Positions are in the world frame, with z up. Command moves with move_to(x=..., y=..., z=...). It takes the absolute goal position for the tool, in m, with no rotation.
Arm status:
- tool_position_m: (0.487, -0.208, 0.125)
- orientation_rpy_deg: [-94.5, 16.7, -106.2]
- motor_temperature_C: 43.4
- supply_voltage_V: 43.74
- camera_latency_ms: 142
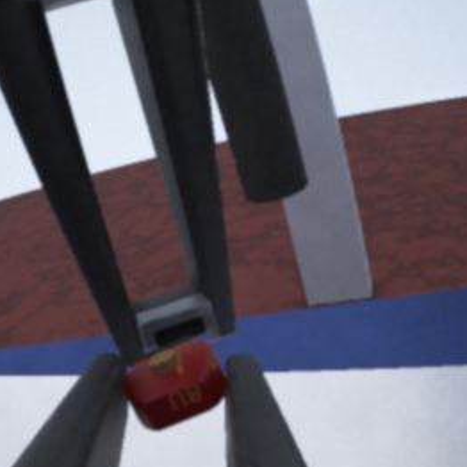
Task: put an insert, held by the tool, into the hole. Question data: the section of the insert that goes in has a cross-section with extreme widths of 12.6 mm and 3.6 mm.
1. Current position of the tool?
(0.487, -0.208, 0.125)

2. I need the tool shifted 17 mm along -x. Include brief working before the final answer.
Now at (0.487, -0.208, 0.125)
Move by (-0.017, 0.000, 0.000)
x: 0.487 - 0.017 = 0.470
y: -0.208 + 0.000 = -0.208
z: 0.125 + 0.000 = 0.125
Final answer: move_to(x=0.470, y=-0.208, z=0.125)
